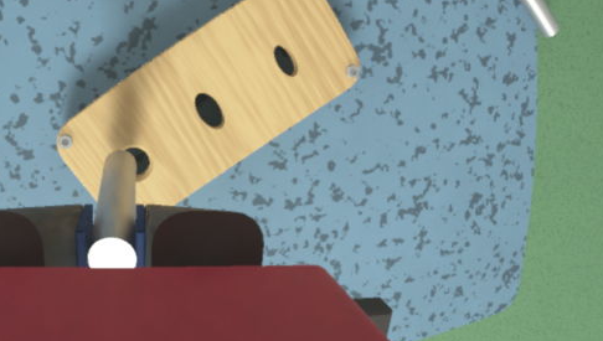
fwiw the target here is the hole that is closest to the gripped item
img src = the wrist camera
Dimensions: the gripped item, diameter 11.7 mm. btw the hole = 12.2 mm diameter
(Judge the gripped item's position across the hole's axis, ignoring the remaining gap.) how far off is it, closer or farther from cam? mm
closer, 1.3 mm
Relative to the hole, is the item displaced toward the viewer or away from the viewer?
Toward the viewer
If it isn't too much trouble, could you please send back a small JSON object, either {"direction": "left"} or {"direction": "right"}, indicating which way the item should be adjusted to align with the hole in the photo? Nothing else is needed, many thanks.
{"direction": "right"}
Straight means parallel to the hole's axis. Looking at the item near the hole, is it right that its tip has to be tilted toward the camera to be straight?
No
